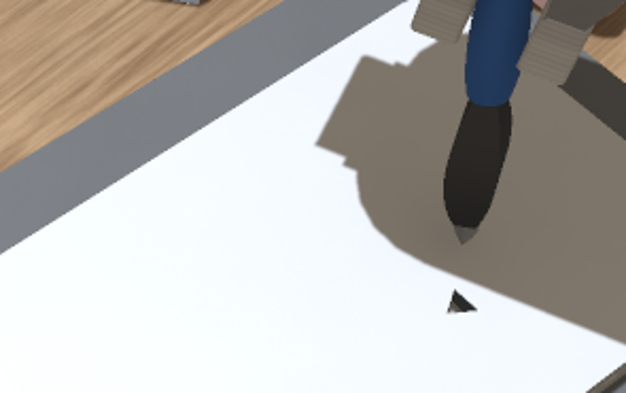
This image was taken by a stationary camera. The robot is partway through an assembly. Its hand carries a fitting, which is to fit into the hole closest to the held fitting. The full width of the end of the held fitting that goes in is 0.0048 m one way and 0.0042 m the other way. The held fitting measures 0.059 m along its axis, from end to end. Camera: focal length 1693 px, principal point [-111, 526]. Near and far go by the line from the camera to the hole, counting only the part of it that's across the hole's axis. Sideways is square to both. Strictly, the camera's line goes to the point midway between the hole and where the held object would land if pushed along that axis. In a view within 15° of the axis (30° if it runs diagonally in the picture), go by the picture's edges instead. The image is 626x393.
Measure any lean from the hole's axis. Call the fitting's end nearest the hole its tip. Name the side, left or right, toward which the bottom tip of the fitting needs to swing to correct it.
left

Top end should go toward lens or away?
toward

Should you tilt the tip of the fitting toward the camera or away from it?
away

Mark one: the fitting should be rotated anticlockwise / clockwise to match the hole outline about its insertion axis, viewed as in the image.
clockwise

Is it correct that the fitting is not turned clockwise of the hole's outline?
Yes

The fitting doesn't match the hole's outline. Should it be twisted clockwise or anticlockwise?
clockwise

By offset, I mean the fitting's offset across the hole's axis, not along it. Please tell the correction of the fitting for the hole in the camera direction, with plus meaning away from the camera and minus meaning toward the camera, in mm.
-14.7 mm

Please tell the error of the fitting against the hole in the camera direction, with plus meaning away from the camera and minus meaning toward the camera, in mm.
+14.7 mm

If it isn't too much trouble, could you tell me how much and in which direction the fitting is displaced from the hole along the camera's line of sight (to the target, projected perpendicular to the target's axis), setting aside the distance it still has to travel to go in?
14.7 mm away from the camera
